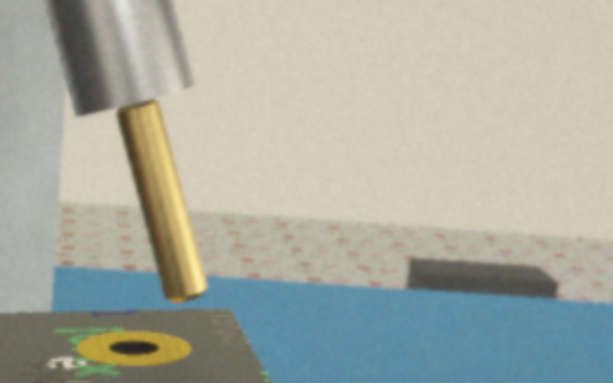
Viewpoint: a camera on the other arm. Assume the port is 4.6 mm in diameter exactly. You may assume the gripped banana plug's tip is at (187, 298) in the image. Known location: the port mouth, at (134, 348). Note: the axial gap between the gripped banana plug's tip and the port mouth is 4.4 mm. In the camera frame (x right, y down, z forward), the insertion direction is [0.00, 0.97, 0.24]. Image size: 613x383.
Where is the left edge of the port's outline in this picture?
(108, 347)

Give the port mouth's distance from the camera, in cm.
13.0 cm

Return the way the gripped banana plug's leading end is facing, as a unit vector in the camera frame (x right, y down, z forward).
[0.26, 0.96, 0.14]

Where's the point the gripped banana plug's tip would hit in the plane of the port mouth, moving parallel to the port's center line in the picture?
(187, 346)

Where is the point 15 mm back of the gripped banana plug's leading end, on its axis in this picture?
(144, 134)

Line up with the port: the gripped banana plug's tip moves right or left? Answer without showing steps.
left

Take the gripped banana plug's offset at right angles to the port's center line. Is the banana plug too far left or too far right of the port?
right

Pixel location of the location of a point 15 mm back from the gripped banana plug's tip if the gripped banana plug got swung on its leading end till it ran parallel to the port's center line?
(190, 130)

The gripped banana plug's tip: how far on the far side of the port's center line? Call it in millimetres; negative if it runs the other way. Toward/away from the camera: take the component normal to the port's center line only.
1

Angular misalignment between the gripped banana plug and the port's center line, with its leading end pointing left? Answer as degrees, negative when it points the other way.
-15

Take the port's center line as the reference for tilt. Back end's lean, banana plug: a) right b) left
b

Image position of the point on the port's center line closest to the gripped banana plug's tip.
(134, 300)

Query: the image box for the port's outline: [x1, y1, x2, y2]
[108, 340, 159, 356]

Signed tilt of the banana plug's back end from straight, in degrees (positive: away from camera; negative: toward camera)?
+5°

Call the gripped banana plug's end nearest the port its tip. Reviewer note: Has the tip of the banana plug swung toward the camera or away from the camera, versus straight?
The tip has swung 5° toward the camera.
